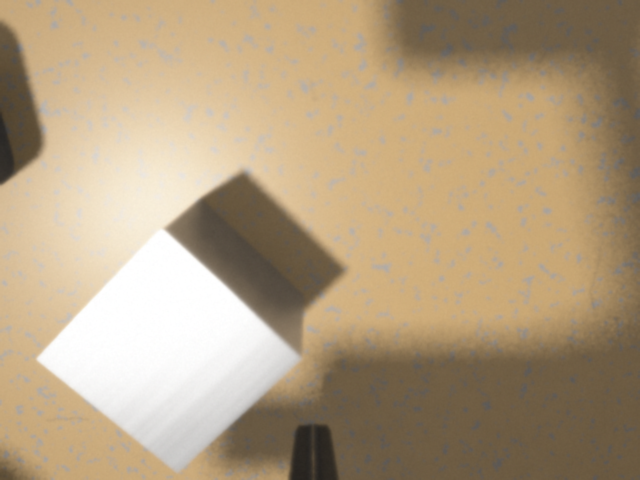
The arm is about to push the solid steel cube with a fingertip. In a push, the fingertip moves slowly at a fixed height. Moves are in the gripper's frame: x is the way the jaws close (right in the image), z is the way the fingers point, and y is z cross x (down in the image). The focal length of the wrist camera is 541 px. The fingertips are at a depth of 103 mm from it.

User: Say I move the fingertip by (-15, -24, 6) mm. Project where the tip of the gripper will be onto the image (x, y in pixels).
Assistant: (228, 310)

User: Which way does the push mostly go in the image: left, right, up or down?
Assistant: up

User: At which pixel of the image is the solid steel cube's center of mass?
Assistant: (190, 322)

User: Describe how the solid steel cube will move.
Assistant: It slides, and turns counterclockwise by about 20° (seen from above).
